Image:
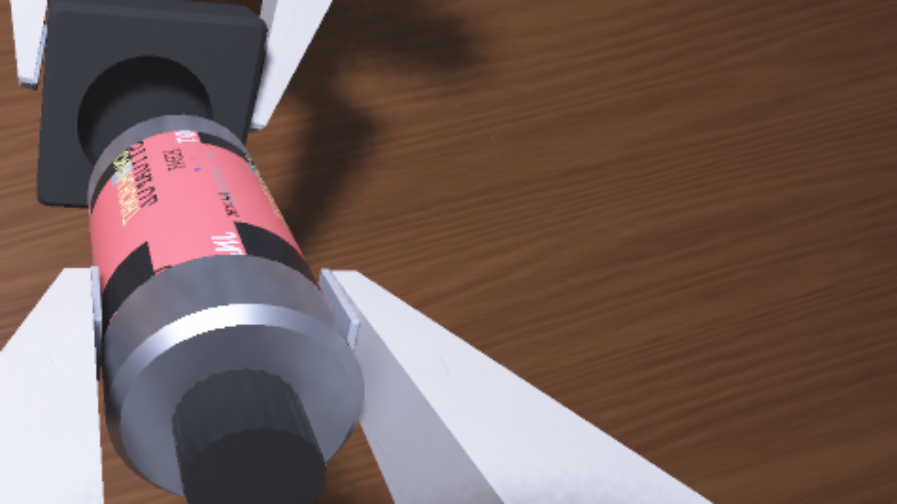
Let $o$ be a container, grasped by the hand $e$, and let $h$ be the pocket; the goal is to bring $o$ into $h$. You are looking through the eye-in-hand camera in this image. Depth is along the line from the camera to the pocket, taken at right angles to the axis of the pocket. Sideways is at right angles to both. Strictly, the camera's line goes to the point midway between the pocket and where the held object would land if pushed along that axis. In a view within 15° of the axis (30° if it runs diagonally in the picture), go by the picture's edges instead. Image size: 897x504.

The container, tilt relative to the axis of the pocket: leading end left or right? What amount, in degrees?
right, 1°
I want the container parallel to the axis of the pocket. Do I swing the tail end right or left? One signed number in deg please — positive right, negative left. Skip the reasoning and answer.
1
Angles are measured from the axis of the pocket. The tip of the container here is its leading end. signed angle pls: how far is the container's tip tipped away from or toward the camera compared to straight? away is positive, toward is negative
-3°
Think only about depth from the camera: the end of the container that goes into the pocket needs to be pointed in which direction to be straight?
Away from the camera
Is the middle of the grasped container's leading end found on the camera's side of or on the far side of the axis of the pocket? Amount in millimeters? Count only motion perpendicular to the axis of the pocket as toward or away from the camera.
camera's side, 2 mm
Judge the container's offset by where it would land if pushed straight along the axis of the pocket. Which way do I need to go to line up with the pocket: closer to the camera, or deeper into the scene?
Deeper into the scene.
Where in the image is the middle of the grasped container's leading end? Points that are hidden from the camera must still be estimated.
[171, 191]
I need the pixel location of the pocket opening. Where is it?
[144, 123]
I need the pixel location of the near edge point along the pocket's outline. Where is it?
[123, 60]
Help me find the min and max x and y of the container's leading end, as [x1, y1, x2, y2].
[96, 120, 246, 255]
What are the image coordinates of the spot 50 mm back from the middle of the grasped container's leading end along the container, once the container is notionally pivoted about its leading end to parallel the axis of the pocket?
[209, 304]
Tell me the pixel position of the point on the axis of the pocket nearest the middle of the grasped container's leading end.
[170, 200]
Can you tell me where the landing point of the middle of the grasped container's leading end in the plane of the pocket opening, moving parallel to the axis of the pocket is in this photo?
[145, 115]
